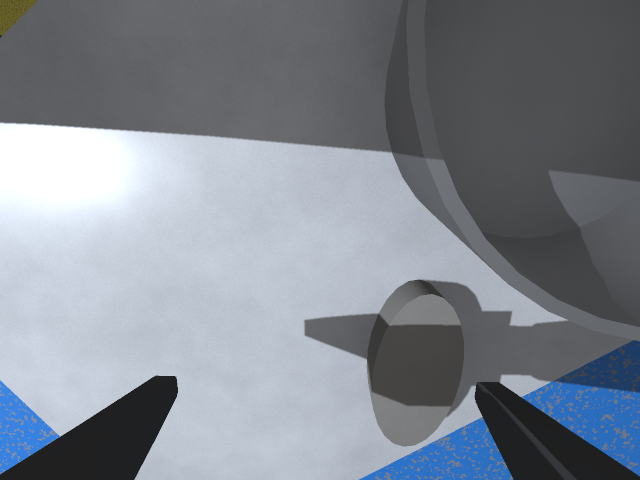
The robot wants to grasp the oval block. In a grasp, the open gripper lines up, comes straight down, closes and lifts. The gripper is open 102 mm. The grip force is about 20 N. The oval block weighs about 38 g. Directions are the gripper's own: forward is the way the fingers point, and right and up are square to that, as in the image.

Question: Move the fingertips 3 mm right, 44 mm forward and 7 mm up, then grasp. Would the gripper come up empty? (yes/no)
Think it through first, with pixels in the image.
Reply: Open fingertips: (226, 307) and (438, 310)
Their height above the table: 4 mm
Way in: a finger hits the oval block at (459, 321).
Answer: yes

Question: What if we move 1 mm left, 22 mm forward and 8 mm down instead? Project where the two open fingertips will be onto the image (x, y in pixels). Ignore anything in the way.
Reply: (202, 364) and (444, 368)

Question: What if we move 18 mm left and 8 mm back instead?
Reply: (108, 400) and (429, 407)

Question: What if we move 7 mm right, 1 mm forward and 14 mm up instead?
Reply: (195, 346) and (500, 351)

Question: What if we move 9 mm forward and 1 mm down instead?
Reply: (189, 368) and (463, 373)

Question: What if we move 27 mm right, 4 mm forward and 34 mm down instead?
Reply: (260, 453) and (531, 460)
